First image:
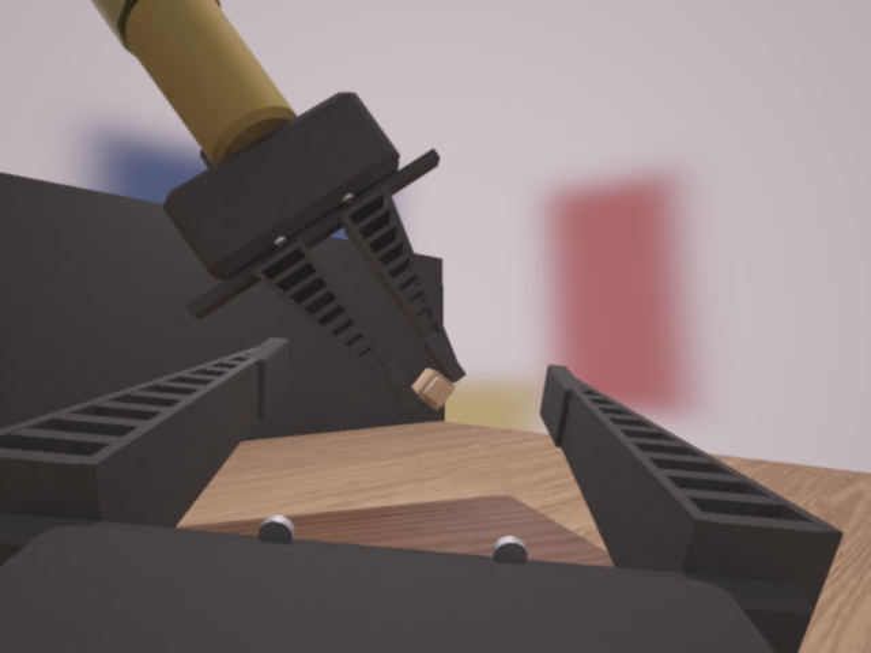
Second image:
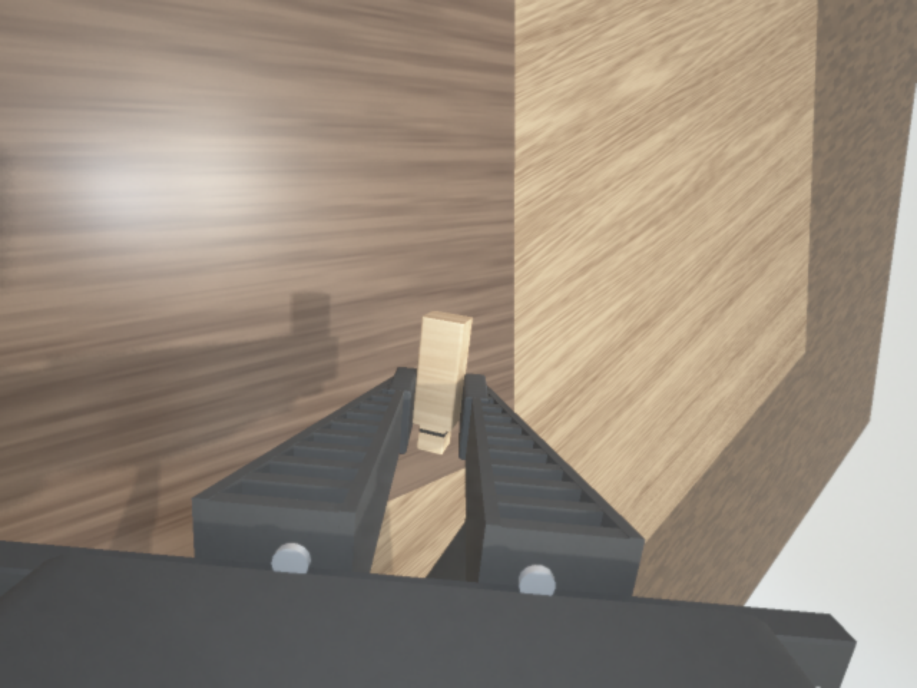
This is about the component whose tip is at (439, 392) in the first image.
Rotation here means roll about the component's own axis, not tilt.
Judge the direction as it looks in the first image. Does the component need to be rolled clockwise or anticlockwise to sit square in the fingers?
clockwise
